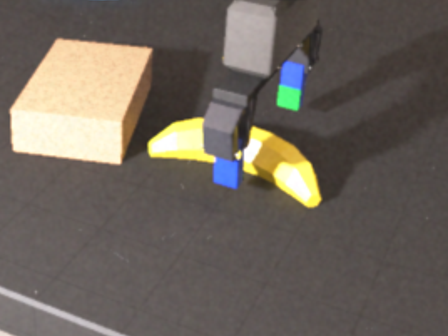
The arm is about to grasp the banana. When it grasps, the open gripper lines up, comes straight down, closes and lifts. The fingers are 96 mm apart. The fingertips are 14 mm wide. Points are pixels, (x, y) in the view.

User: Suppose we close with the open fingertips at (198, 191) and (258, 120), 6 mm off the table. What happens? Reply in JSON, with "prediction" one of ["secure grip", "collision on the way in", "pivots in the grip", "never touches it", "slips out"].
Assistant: {"prediction": "secure grip"}
